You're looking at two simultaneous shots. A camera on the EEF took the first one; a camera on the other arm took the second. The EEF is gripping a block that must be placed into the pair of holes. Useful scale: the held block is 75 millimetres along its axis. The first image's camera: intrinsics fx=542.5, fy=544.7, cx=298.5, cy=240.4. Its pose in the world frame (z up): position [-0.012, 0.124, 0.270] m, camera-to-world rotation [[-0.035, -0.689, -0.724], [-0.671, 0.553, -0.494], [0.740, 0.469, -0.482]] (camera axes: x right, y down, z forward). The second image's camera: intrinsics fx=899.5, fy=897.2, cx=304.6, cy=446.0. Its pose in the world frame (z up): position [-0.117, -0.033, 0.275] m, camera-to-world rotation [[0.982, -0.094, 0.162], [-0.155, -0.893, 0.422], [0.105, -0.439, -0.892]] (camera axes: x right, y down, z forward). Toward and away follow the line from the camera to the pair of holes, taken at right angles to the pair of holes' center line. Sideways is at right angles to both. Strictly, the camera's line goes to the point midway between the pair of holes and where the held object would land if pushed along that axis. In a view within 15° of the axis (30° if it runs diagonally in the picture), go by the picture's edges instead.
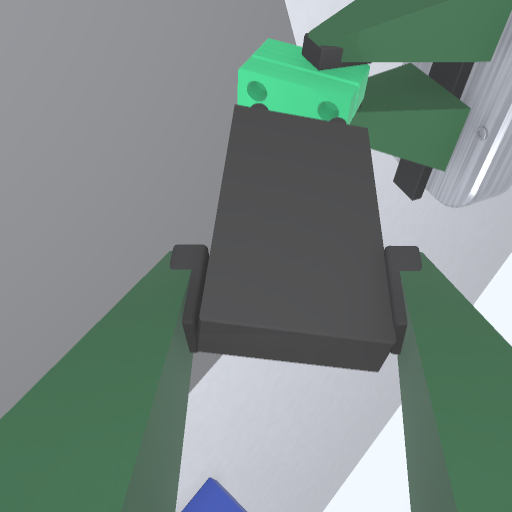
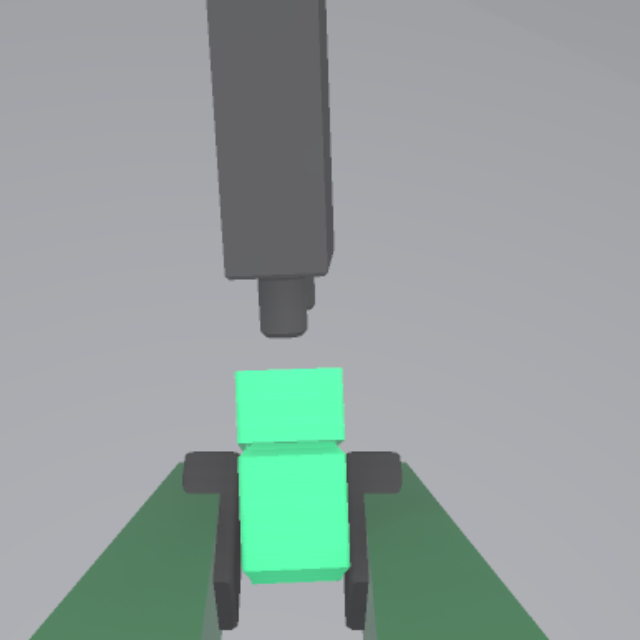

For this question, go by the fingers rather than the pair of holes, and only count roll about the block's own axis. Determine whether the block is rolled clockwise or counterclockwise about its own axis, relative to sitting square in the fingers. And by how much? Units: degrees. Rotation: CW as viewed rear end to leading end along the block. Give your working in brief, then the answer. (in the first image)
Across its leading end, its midline runs from [249, 108] to [346, 125]
Square in the fingers, that would run from [249, 117] to [347, 117]
So it's rolled about 11° clockwise
Final answer: Clockwise, 11 degrees
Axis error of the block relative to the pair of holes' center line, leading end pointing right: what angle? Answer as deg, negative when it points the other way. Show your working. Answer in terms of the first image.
Leading end at [298, 117]
50 mm back along its center line: [296, 248]
If it were straight, that would be at [221, 230]
The difference has a component of 70.2 px right
At about 4.6 px/mm, that's 70.2 / 4.6 = 15.3 mm
Its rear end leans asin(15.3 / 50) = 18° that way, so its leading end points left
Final answer: -18
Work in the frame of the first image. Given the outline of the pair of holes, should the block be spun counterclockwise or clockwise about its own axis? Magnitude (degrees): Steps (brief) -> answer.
Across its leading end, its midline runs from [249, 108] to [346, 125]
Matched to the pair of holes, that would run from [249, 112] to [347, 121]
So it's rolled about 6° clockwise
Final answer: Counterclockwise, 6 degrees
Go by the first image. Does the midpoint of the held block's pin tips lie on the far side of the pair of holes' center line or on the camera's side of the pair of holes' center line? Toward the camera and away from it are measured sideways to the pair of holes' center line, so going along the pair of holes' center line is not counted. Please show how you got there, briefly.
The first image: leading end at [298, 117], pair of holes at [291, 101]
The second image: leading end at [290, 321], pair of holes at [286, 387]
Let g be the gap along the axis, d the offset away from the first image's camera, and s the offset to the right in the first image
s ≈ 4.1 mm
In the first image it looks 2.2 mm out along the axis: 0.57 g + 0.82 d - 0.02 s = 2.2
In the second image it looks 8.4 mm out along the axis: 0.99 g - 0.05 d + 0.11 s = 8.4
Solving: g = 7.9 mm, d = -2.7 mm
Final answer: Camera's side
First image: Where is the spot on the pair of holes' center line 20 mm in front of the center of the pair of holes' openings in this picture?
[266, 137]
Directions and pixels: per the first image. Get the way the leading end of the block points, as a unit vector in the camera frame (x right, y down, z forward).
[0.01, -0.72, 0.69]
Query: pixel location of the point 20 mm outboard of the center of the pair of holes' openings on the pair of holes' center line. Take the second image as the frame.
[281, 238]
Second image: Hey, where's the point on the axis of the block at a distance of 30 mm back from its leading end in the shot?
[278, 66]
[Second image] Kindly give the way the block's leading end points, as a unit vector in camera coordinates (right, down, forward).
[0.04, 0.96, 0.28]
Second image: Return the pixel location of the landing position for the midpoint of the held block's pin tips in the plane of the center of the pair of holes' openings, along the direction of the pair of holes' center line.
[293, 382]
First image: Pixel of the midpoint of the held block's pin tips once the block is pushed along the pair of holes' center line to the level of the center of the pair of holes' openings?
[307, 104]
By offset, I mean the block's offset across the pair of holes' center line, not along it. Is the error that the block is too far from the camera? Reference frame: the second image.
No
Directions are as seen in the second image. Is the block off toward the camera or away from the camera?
toward the camera
